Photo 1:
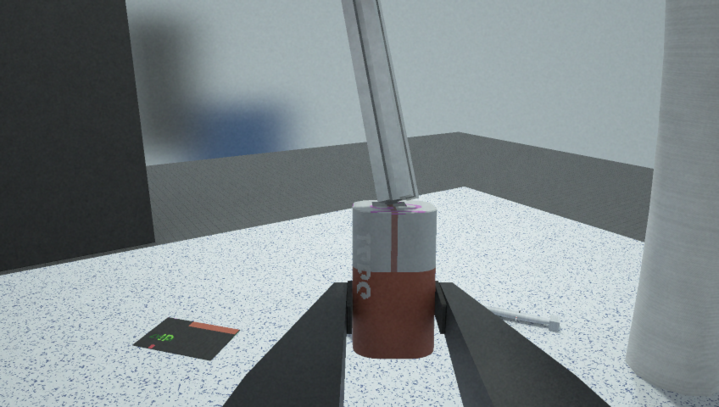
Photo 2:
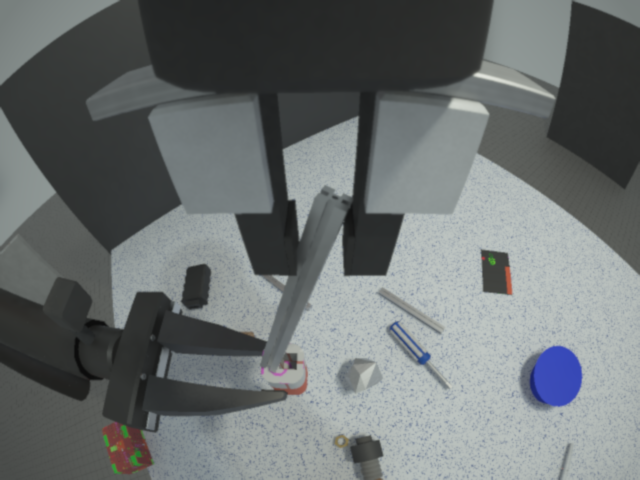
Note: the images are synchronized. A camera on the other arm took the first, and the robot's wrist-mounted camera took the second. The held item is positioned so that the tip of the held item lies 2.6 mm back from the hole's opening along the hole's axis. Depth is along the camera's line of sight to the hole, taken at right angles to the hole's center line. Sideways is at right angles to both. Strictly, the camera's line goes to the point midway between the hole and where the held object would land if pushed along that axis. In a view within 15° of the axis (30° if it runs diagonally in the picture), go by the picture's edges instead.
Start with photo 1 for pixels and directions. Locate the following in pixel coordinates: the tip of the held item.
(398, 200)
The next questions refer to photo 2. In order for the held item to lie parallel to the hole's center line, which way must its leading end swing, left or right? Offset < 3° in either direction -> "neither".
right
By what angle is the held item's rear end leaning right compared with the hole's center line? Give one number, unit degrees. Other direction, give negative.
20
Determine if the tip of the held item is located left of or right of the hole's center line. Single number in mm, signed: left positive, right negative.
10
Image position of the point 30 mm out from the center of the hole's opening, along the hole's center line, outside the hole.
(281, 344)
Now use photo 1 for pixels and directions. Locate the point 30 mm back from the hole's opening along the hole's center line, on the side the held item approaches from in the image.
(389, 108)
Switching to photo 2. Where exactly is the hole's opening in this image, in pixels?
(288, 361)
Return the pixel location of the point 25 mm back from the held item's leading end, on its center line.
(278, 343)
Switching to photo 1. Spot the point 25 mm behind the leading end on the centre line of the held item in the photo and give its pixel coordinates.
(383, 120)
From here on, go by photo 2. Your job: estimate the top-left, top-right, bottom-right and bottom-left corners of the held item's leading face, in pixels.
(267, 352), (282, 360), (275, 373), (259, 365)
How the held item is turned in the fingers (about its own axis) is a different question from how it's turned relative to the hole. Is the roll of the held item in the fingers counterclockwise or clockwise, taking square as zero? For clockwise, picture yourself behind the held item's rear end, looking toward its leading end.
clockwise
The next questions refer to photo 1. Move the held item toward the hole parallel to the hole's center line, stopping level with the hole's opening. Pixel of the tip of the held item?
(398, 208)
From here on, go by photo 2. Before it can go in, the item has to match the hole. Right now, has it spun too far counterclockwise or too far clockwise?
clockwise
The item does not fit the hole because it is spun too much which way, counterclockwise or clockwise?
clockwise
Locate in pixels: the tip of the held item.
(271, 362)
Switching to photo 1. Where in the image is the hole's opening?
(388, 203)
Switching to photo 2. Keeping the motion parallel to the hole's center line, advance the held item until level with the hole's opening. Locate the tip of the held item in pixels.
(271, 363)
